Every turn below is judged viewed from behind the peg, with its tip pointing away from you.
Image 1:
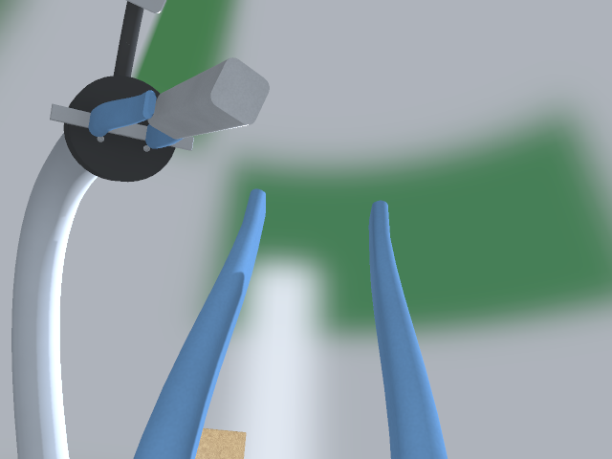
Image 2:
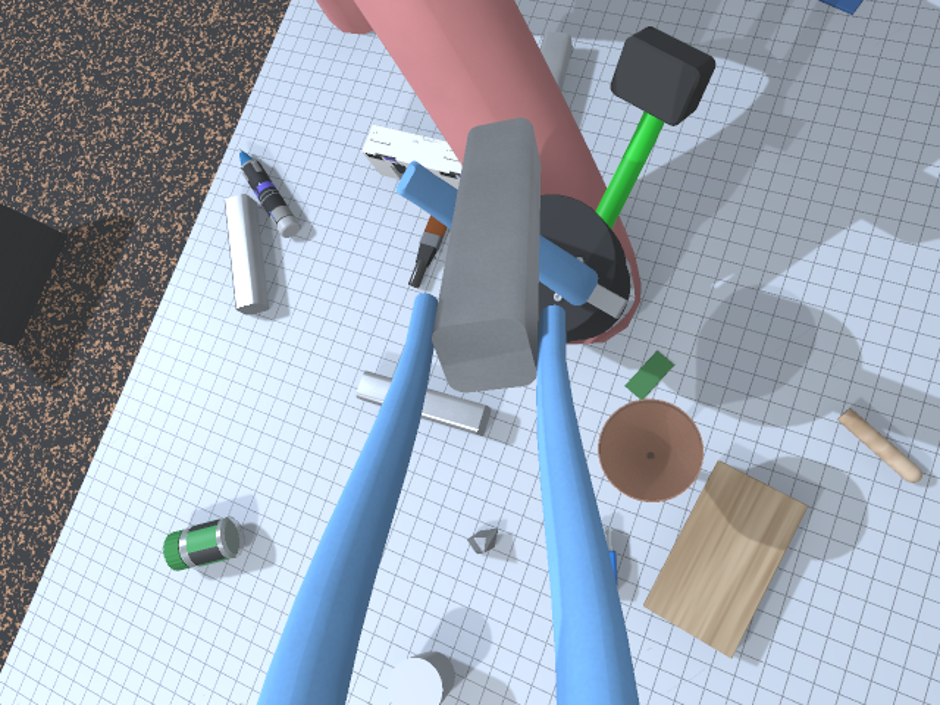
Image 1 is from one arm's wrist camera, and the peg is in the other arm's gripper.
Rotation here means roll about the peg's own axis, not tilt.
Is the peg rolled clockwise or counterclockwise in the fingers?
counterclockwise
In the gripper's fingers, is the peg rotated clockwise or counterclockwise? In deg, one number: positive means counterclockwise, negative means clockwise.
17
